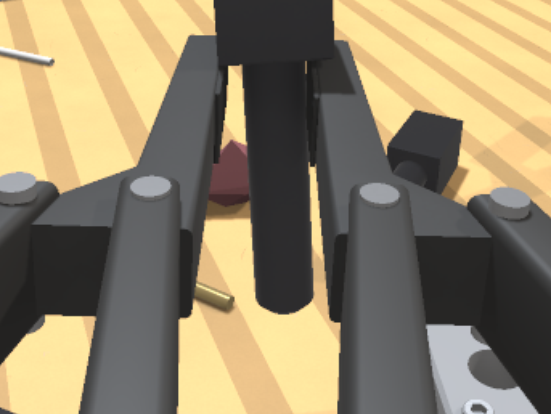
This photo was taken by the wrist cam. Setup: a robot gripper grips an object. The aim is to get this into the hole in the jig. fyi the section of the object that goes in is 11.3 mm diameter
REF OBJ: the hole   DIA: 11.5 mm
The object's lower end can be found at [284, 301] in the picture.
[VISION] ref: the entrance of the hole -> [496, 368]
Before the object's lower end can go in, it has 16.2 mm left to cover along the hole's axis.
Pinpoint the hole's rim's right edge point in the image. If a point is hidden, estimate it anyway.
[525, 373]
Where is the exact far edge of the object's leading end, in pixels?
[288, 288]
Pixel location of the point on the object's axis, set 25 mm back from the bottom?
[279, 185]
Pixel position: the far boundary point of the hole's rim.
[495, 349]
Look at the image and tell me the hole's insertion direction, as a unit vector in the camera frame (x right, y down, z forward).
[-0.05, 0.94, 0.34]
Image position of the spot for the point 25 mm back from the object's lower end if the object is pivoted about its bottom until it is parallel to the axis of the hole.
[290, 187]
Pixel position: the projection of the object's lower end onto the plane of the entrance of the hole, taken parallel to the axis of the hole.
[281, 369]
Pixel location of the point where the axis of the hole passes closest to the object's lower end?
[506, 302]
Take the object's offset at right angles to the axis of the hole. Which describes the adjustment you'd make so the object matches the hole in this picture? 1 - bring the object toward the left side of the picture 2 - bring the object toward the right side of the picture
2
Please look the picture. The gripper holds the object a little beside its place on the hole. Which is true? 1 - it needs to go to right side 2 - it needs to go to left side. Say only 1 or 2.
1
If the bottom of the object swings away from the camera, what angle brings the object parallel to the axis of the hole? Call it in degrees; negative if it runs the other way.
1
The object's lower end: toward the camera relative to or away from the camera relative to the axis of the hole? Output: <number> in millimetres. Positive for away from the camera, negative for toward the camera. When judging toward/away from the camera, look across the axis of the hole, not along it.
-10.0
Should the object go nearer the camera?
No
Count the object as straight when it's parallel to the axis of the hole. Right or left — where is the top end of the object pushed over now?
It is pushed over to the left.
